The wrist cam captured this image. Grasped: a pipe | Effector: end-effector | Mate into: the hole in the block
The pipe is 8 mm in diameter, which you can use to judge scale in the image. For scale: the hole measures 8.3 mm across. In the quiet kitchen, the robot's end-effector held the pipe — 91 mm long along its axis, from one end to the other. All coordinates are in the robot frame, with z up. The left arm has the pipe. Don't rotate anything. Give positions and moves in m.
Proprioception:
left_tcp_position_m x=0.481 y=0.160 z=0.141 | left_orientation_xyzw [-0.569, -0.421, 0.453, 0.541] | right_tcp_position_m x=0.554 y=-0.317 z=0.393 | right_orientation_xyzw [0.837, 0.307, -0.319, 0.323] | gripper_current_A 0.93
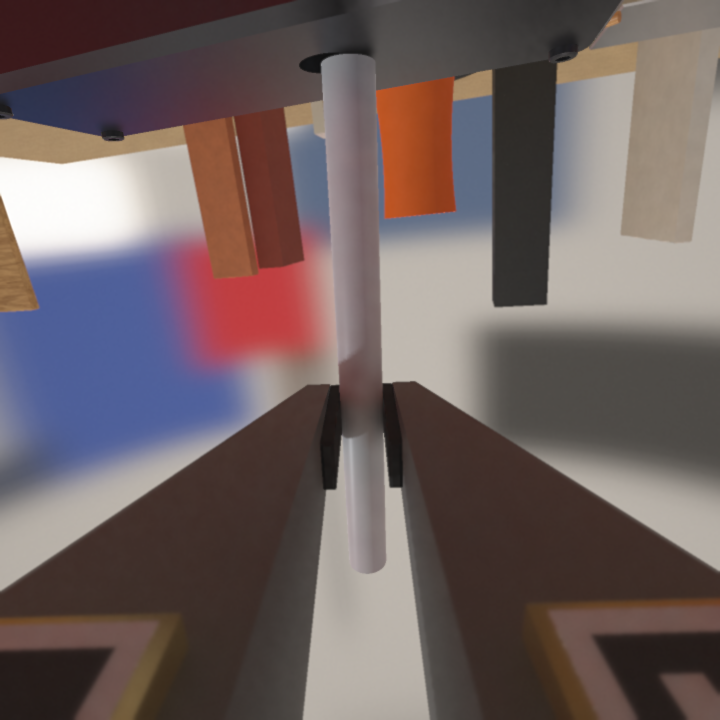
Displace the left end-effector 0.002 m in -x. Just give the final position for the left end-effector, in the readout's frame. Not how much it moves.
x=0.479 y=0.160 z=0.141
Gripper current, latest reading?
0.93 A
